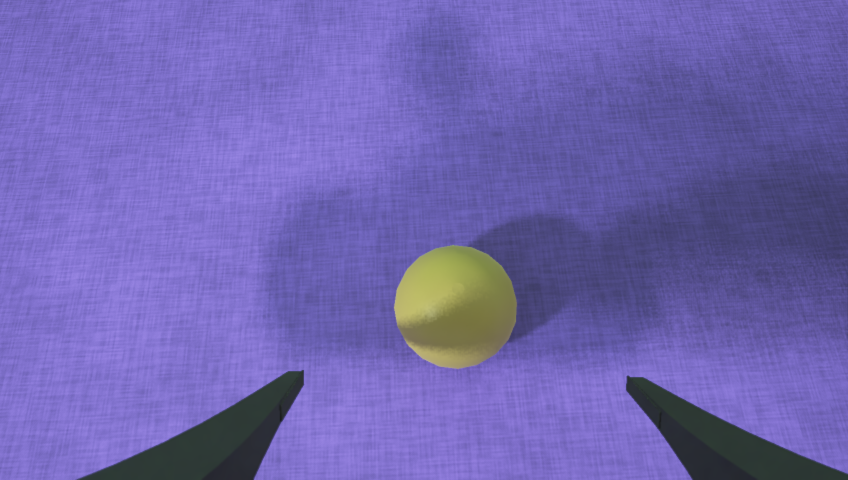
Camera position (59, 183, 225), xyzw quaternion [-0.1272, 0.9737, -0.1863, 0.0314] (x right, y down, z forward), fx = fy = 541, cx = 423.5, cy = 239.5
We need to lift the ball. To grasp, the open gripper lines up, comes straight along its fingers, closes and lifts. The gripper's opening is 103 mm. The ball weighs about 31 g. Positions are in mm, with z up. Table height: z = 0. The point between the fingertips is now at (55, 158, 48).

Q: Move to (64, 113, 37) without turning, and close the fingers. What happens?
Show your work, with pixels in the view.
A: Open fingertips: (328, 253) and (606, 256)
Their height above the table: 37 mm
Way in: clear.
The fingers overlap it by 10 mm from their tips.
They meet a corner or a slope.
That's too steep for friction to hold.
Answer: It slips out as the fingers close.

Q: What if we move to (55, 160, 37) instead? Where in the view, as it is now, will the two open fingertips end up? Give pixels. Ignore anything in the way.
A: (308, 386) and (614, 391)

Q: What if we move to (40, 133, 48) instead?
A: (372, 315) and (682, 320)

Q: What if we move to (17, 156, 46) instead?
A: (421, 401) and (748, 407)
